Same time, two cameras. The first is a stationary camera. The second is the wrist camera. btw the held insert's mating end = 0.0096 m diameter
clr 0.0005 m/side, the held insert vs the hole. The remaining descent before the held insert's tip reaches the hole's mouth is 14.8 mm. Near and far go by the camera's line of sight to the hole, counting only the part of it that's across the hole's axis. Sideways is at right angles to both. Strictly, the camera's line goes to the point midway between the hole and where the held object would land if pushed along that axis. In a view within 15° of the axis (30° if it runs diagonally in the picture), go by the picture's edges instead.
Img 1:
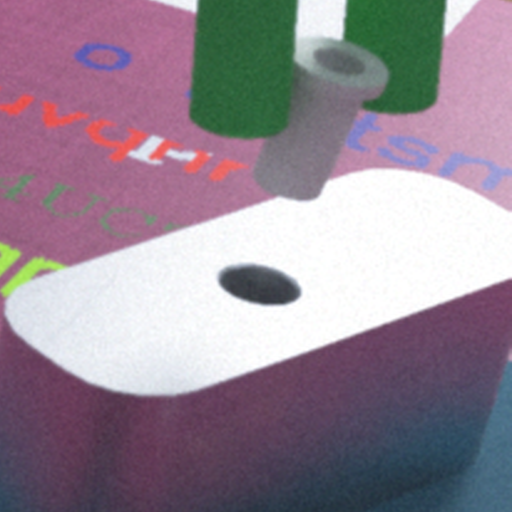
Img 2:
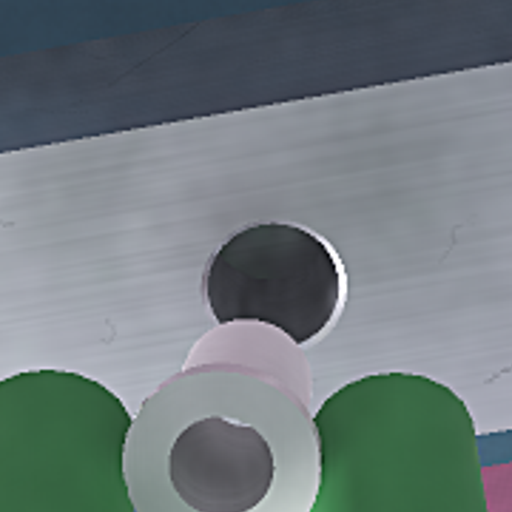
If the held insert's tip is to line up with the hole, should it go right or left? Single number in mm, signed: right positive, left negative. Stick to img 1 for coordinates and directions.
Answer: -0.3

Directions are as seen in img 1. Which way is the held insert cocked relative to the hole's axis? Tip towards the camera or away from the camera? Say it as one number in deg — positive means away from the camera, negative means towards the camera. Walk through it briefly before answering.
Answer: Tip at (287, 182)
10 mm back along its center line: (313, 121)
If it were straight, that would be at (303, 118)
The difference has a component of 0.2 px towards the camera
At about 3.37 px/mm, that's 0.2 / 3.37 = 0.1 mm
Its tail end leans asin(0.1 / 10) = 1° that way, so its tip points away from the camera
So: +1

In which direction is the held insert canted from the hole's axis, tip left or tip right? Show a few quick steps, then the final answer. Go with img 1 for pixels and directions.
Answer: Tip at (287, 182)
10 mm back along its center line: (313, 121)
If it were straight, that would be at (303, 118)
The difference has a component of 10.7 px right
At about 7.92 px/mm, that's 10.7 / 7.92 = 1.4 mm
Its tail end leans asin(1.4 / 10) = 8° that way, so its tip points left
So: Left

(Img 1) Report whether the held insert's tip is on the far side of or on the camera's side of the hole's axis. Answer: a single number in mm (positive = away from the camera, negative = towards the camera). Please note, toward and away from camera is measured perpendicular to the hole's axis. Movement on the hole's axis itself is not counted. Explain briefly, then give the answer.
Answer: Img 1: tip at (287, 182), hole at (259, 284)
Img 2: tip at (247, 382), hole at (273, 289)
Let g be the gap along the axis, d the offset away from img 1's camera, and s the offset to the right in img 1
s ≈ 0.3 mm
In img 1 it looks 14.3 mm out along the axis: 0.87 g + 0.5 d = 14.3
In img 2 it looks -2.4 mm across the axis (right is positive): -0.72 d - 0.7 s = -2.4
Solving: g = 14.7 mm, d = 3.0 mm
So: +3.0
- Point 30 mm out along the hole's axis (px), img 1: (307, 93)
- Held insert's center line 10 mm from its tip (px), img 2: (234, 423)
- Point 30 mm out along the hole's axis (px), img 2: (282, 439)
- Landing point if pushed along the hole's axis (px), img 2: (245, 313)
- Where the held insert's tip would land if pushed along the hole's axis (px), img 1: (264, 274)

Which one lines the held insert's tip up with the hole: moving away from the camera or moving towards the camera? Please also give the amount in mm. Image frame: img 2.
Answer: Towards, 1.9 mm

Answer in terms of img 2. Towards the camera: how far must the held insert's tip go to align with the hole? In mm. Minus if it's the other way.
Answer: +1.9
